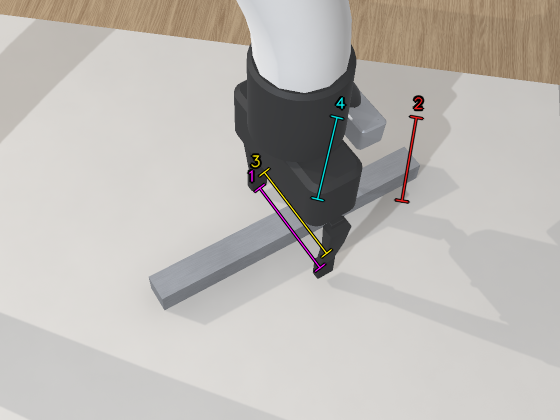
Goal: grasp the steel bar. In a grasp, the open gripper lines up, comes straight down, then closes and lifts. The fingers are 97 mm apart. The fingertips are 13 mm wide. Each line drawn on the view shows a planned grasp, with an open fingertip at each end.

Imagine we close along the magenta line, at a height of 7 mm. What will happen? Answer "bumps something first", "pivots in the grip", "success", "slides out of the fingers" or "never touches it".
success
